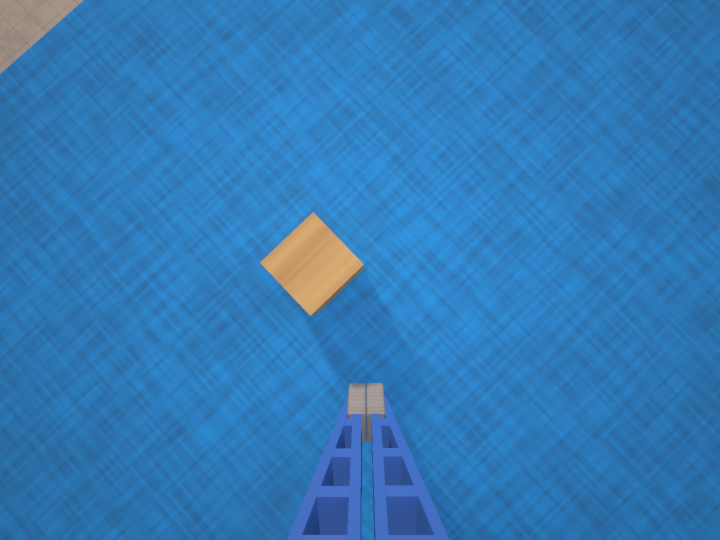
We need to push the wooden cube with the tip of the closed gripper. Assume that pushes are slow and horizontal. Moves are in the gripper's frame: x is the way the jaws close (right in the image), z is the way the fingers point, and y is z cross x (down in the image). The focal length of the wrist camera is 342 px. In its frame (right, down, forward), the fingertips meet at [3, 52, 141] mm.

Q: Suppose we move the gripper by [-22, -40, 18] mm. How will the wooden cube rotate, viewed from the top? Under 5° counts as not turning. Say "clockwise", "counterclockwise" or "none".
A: clockwise
